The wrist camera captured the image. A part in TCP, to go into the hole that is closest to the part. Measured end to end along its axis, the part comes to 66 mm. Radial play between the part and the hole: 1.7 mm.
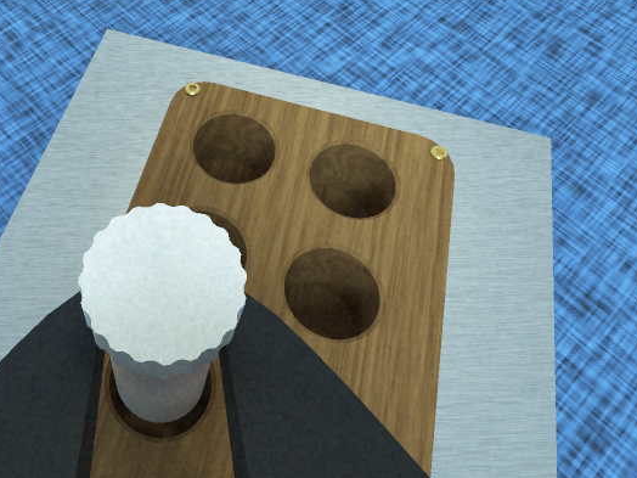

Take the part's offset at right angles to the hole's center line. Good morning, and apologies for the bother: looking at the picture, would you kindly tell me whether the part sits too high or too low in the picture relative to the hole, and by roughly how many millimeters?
Too high, by 1 mm
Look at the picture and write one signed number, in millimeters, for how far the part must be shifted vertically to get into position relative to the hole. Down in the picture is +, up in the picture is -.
+1 mm
